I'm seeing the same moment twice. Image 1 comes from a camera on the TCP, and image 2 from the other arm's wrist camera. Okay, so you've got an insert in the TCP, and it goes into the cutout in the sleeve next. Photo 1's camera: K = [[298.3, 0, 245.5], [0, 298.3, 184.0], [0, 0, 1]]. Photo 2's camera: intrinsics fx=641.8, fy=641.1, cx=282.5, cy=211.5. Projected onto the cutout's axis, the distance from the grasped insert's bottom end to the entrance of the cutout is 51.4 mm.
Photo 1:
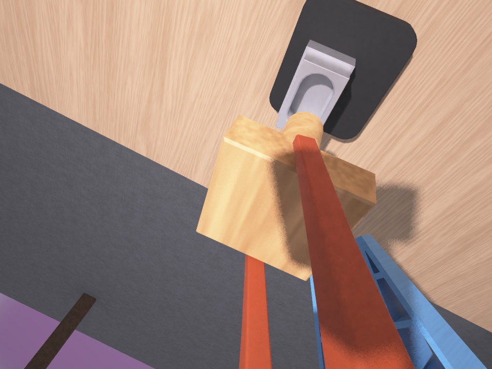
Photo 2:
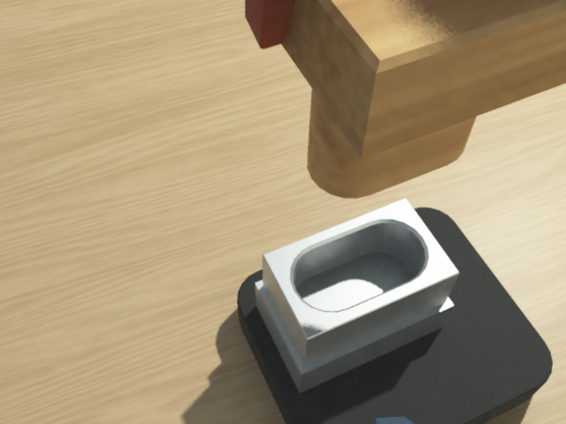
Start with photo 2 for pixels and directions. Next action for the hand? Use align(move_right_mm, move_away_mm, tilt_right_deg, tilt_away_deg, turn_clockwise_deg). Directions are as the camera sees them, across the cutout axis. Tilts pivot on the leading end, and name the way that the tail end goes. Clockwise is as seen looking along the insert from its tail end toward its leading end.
align(-0.6, -0.1, 0, 0, 0)
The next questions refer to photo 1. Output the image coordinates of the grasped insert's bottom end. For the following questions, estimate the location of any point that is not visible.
(296, 143)
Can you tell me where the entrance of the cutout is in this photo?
(308, 104)
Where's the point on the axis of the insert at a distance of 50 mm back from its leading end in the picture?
(276, 203)
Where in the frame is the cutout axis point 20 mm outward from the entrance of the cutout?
(304, 118)
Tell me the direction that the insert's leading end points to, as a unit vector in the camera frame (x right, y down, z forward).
[0.29, -0.61, 0.73]
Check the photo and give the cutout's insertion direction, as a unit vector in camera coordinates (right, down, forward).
[0.29, -0.61, 0.73]
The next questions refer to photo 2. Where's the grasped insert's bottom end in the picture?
(386, 153)
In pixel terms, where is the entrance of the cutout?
(360, 263)
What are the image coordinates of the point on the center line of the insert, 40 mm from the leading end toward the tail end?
(417, 15)
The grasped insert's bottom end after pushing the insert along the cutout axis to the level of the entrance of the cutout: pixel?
(362, 263)
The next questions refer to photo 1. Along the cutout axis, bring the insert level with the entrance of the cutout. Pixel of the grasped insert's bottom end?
(309, 104)
